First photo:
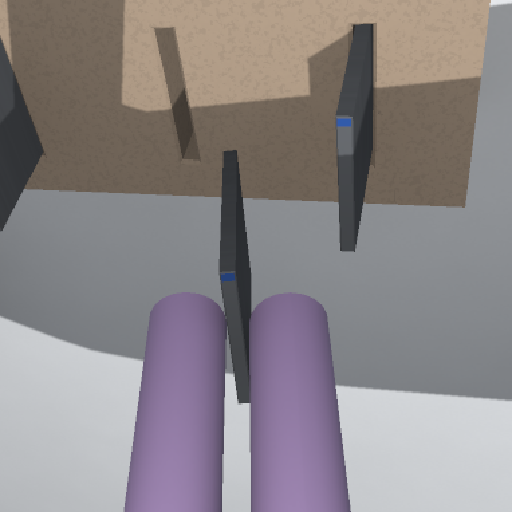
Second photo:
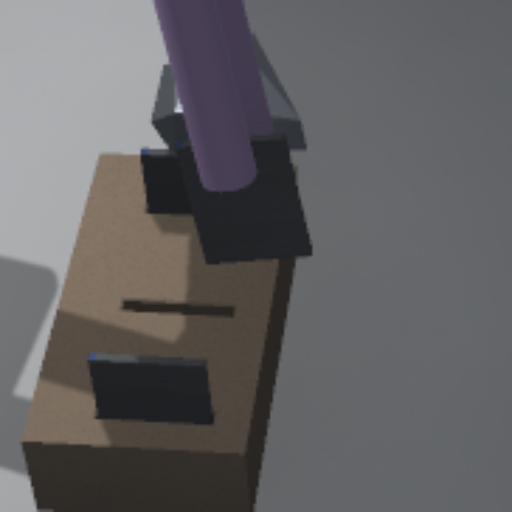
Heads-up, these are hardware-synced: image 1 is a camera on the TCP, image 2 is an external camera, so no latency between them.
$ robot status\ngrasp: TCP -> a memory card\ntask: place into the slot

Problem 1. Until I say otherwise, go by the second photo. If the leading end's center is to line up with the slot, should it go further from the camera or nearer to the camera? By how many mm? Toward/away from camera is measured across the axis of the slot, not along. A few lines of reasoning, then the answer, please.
The second photo: leading end at (259, 258), slot at (178, 307)
The first photo: leading end at (237, 214), slot at (177, 100)
Let g be the gap along the axis, d the offset away from the second photo's camera, and s the offset to the right in the second photo
s ≈ 18.8 mm
In the second photo it looks 8.1 mm out along the axis: 0.63 g + 0.78 d - 0.03 s = 8.1
In the first photo it looks 13.0 mm out along the axis: 0.64 g - 0.51 d + 0.57 s = 13.0
Solving: g = 7.6 mm, d = 5.0 mm
Answer: nearer, 5.0 mm

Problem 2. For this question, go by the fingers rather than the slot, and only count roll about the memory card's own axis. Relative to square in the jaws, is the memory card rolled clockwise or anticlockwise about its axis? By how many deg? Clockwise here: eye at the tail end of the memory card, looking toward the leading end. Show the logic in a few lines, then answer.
Across its leading end, its midline runs from (207, 262) to (312, 254)
Square in the fingers, that would run from (208, 258) to (311, 257)
So it's rolled about 6° anticlockwise
Answer: anticlockwise, 6°

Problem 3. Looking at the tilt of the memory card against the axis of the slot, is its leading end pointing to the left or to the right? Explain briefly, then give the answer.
Leading end at (259, 258)
10 mm back along its center line: (250, 222)
If it were straight, that would be at (257, 228)
The difference has a component of 5.8 px to the left
At about 4.59 px/mm, that's 5.8 / 4.59 = 1.3 mm
Its tail end leans asin(1.3 / 10) = 7° that way, so its leading end points to the right
Answer: right

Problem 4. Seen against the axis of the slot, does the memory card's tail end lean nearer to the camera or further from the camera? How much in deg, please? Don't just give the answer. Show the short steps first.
If it were straight, the memory card would be seen about 40° from end-on
It's seen about 55° from end-on
Its tail end leans 55 - 40 = 15° further from the camera, so its leading end points nearer to the camera
Answer: further, 15°
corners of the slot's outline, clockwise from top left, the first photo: (153, 30), (171, 30), (198, 161), (182, 161)
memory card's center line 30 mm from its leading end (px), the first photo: (236, 333)
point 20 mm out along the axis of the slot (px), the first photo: (143, 186)
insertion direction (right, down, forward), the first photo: [0.25, -0.78, 0.58]
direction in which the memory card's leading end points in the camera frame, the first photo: [0.06, -0.65, 0.76]
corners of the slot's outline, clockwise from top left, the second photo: (124, 299), (235, 305), (233, 315), (121, 309)
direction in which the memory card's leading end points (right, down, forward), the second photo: [0.13, 0.86, 0.50]
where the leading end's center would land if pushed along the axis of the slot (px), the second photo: (261, 279)
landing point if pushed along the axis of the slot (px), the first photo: (246, 184)

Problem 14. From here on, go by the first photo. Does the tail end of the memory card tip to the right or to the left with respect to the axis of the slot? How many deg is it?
right, 7°

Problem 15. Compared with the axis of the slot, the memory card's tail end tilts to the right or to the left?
right
